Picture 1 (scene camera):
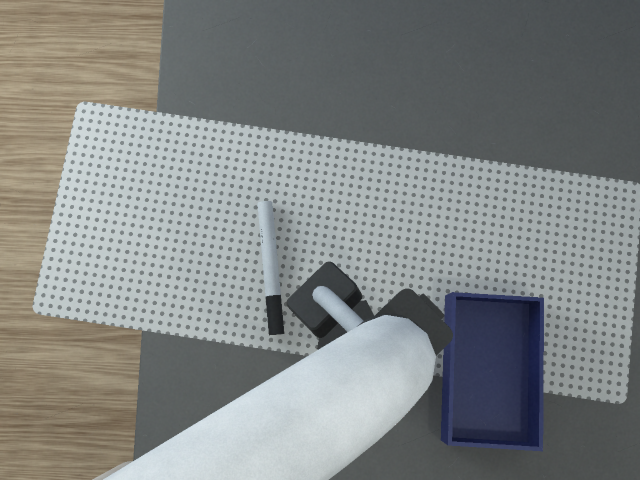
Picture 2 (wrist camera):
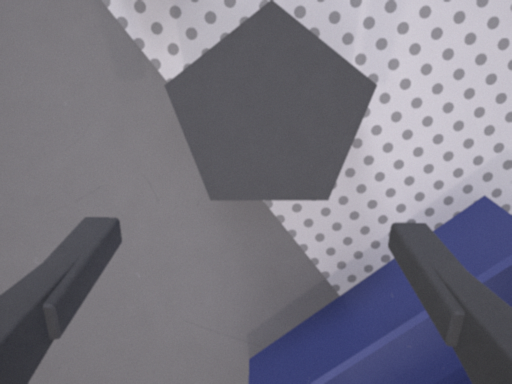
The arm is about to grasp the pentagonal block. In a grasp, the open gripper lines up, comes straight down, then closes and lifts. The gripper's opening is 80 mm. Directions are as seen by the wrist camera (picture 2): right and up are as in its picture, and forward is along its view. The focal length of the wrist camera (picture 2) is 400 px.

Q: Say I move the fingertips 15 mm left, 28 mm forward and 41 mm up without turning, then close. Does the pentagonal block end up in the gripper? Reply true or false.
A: false

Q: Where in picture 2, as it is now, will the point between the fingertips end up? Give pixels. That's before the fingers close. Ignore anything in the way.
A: [214, 113]

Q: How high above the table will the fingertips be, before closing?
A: 24 mm

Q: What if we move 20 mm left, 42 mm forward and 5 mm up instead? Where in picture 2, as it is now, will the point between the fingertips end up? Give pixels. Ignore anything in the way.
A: [205, 210]

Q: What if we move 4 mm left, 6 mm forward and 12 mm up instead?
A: [243, 193]

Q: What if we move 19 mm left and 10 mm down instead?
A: [191, 265]
